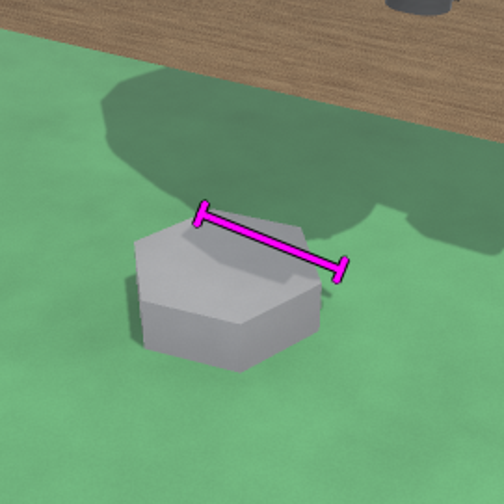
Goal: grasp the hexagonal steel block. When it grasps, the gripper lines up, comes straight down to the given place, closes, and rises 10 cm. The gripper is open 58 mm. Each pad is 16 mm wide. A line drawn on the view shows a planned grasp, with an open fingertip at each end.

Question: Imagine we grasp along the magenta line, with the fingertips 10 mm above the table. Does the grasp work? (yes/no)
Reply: no
